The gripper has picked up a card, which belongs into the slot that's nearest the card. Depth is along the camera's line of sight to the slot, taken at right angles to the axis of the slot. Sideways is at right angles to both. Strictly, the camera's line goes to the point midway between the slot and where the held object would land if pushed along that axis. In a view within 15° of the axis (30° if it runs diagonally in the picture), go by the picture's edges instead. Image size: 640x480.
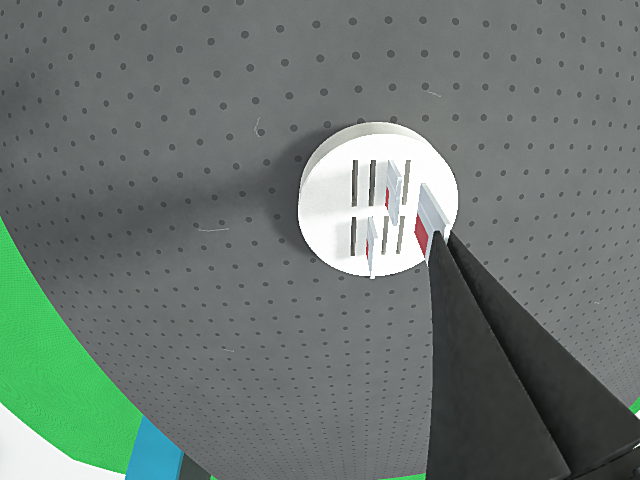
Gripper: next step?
It's lined up and straight, so slide it straight in.
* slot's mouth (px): (406, 183)
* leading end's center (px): (419, 208)
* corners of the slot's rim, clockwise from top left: (405, 159), (410, 159), (406, 205), (401, 205)
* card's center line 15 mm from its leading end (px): (429, 227)
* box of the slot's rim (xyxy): [401, 159, 410, 205]
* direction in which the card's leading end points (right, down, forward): [0.00, -0.56, 0.83]
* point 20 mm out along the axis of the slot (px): (416, 203)
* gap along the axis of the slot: 25 mm
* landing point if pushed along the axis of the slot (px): (406, 183)
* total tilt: 0°
